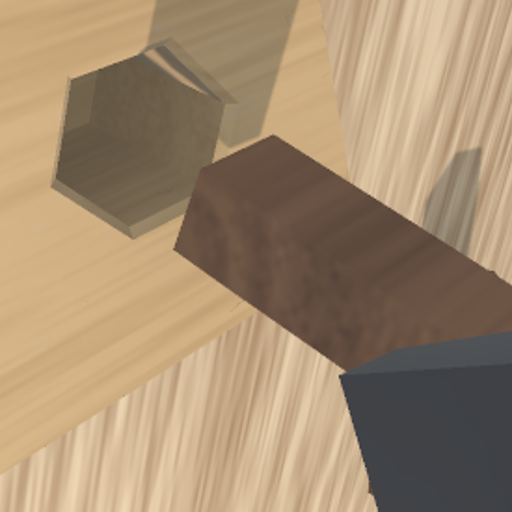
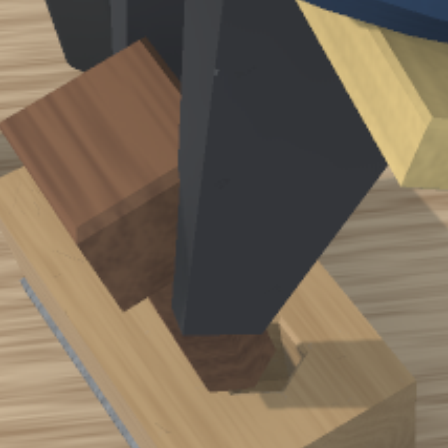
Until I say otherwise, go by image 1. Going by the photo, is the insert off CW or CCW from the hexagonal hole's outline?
It's off 1.5° CW.
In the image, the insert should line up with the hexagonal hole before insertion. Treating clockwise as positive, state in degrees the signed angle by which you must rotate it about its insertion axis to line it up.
-1.5°
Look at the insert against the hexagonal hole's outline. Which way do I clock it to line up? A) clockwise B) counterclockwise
B
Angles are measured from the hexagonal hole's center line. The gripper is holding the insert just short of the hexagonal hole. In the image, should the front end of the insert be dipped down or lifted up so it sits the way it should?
down
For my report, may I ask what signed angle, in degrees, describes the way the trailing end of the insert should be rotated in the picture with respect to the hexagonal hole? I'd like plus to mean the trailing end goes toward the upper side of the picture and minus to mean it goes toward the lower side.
+4.4°
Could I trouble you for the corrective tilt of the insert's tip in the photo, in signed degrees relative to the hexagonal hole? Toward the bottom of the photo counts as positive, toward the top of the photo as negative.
+4.4°
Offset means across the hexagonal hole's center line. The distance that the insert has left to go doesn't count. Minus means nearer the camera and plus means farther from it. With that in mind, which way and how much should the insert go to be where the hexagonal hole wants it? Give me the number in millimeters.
-5.2 mm
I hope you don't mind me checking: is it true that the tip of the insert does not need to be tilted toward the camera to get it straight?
Yes
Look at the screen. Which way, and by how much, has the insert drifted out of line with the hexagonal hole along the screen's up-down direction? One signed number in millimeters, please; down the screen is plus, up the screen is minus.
+1.3 mm
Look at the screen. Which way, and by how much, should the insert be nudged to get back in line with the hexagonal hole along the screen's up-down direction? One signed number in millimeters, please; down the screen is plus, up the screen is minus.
-1.3 mm
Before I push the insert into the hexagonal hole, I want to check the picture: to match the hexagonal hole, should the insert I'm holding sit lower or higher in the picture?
higher
